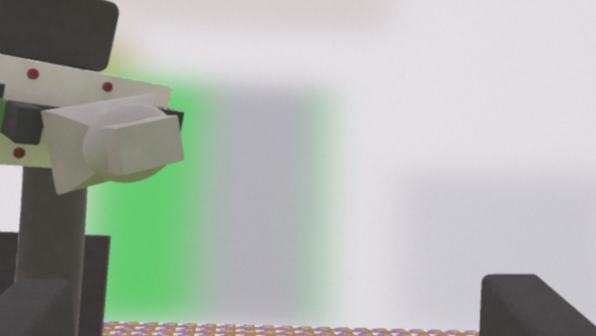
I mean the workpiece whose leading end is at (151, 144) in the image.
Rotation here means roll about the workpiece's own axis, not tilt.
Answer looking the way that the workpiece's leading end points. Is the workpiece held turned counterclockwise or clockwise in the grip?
Clockwise
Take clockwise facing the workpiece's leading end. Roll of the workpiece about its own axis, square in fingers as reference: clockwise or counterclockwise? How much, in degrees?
Counterclockwise, 18 degrees
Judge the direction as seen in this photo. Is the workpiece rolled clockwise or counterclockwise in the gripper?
Counterclockwise
